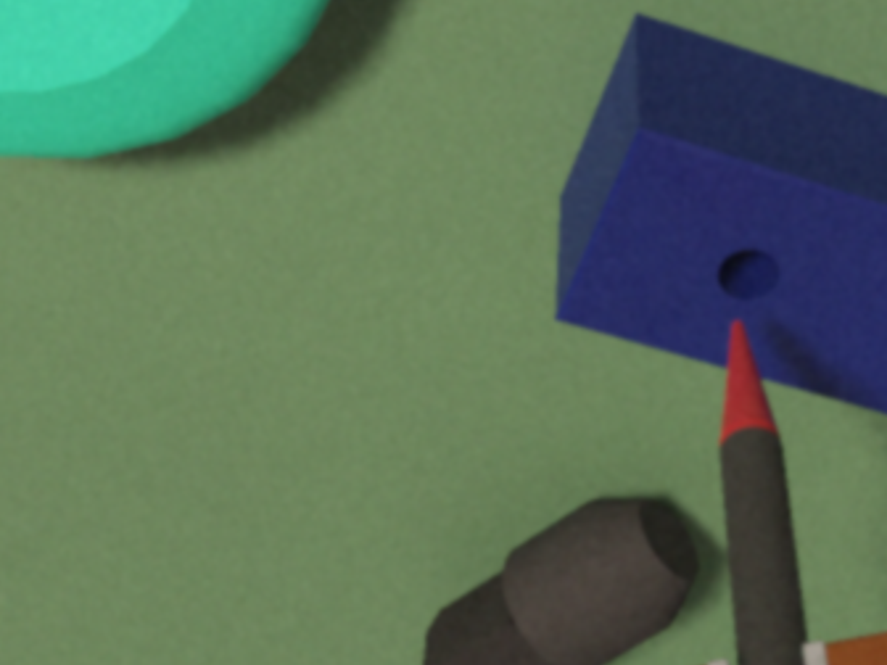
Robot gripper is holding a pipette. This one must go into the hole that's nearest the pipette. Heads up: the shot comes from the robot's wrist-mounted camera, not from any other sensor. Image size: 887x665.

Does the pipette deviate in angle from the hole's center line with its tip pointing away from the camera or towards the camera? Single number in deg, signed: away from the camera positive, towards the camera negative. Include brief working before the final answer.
If it were straight, the pipette would be seen about 38° from end-on
It's seen about 36° from end-on
Its tail end leans 38 - 36 = 2° towards the camera, so its tip points away from the camera
Answer: 2

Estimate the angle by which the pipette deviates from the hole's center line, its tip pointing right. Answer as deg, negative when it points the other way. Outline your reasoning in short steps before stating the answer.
Tip at (737, 325)
30 mm back along its center line: (762, 555)
If it were straight, that would be at (759, 565)
The difference has a component of 4.1 px right
At about 13.19 px/mm, that's 4.1 / 13.19 = 0.3 mm
Its tail end leans asin(0.3 / 30) = 1° that way, so its tip points left
Answer: -1
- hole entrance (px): (748, 274)
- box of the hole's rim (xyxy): [717, 249, 779, 299]
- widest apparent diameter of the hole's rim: 62 px
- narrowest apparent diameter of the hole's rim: 50 px
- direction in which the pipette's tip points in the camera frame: [-0.02, -0.59, 0.80]
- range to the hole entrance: 16.6 cm

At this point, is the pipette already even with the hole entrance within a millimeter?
no
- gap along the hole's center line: 7.5 mm
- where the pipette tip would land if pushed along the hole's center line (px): (733, 275)
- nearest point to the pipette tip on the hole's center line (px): (753, 324)
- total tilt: 2°
